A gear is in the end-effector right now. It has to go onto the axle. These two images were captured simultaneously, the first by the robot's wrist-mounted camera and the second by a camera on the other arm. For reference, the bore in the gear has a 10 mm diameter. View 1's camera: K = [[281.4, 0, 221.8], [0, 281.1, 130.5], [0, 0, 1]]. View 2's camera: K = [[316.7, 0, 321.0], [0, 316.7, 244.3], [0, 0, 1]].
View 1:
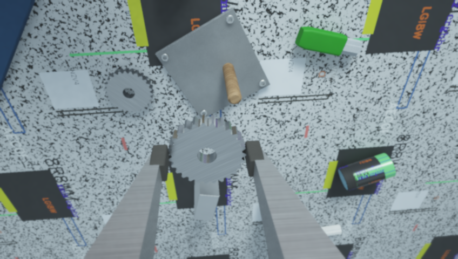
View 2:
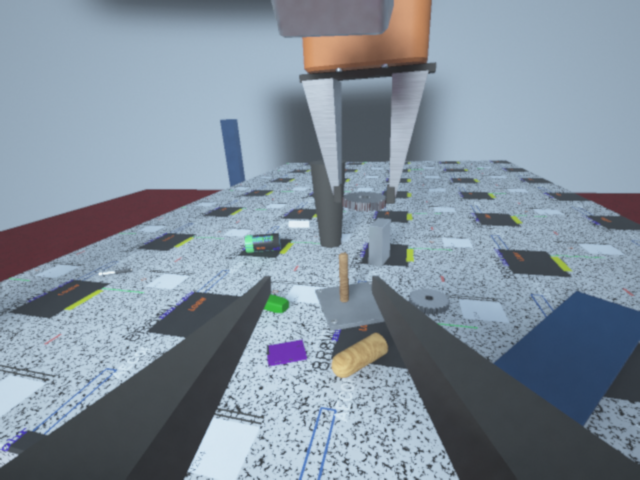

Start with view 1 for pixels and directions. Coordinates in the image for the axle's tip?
(235, 99)
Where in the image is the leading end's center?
(207, 146)
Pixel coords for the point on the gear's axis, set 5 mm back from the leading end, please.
(207, 152)
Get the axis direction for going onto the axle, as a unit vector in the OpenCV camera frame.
[-0.07, -0.58, 0.81]
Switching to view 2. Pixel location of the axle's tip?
(343, 253)
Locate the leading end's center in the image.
(364, 205)
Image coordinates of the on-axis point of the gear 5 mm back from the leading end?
(364, 199)
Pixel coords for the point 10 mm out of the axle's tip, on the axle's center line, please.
(343, 244)
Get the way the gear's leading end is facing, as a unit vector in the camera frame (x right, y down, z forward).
[0.01, 0.92, 0.40]
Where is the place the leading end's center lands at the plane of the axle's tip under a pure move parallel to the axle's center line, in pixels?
(363, 254)
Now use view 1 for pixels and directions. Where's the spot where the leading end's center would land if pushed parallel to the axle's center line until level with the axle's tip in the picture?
(205, 101)
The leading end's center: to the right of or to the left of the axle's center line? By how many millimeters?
20 mm left
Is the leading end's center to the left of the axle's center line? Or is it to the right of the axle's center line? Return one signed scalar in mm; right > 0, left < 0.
-20
